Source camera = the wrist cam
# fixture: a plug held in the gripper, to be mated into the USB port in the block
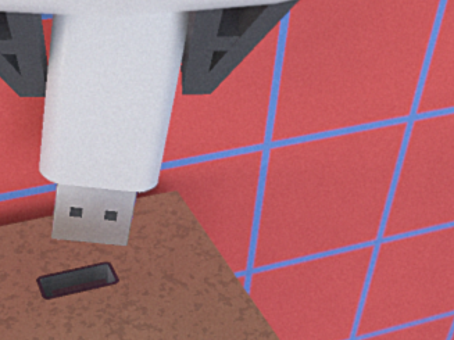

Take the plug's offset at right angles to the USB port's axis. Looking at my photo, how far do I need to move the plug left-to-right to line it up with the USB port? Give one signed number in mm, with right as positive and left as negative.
-2.2 mm
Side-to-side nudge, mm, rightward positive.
-2.2 mm
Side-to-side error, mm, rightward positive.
2.2 mm
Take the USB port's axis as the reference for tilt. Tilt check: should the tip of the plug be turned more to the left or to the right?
right
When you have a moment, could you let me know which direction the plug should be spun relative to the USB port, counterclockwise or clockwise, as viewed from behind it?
Counterclockwise
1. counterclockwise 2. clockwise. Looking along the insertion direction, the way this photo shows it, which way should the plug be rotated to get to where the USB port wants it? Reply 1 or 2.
1
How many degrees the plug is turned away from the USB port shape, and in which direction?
18.3° clockwise
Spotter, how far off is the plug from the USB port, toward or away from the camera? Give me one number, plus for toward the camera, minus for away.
+2.7 mm
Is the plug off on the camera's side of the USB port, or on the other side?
the camera's side
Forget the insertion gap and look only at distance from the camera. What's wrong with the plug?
Too close to the camera.
